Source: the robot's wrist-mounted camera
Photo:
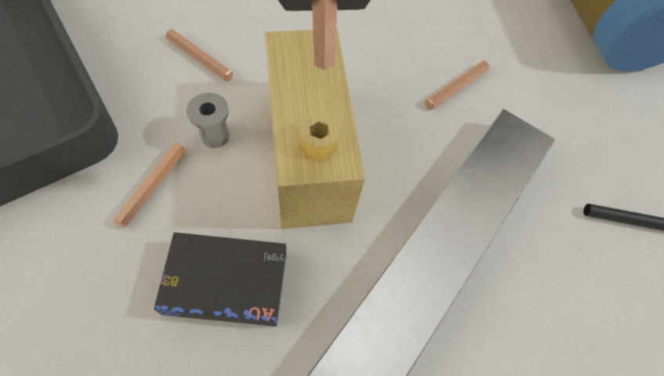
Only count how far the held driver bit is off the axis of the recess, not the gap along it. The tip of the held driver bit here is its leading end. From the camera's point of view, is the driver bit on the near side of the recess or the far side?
The far side.
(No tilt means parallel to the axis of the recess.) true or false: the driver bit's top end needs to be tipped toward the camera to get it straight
false
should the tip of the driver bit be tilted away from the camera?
no
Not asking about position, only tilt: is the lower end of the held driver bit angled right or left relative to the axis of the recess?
Right
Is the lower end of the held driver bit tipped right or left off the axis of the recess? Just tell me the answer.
Right
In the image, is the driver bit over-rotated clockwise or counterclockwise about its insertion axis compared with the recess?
clockwise
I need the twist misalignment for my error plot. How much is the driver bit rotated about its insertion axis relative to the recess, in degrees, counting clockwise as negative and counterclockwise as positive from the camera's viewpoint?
-5°
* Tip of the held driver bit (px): (324, 61)
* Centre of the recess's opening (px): (319, 129)
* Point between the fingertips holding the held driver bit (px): (324, 3)
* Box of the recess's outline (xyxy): [309, 121, 329, 137]
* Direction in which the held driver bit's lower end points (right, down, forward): [0.00, 0.35, 0.93]
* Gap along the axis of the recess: 31.1 mm
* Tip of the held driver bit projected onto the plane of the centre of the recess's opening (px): (319, 127)
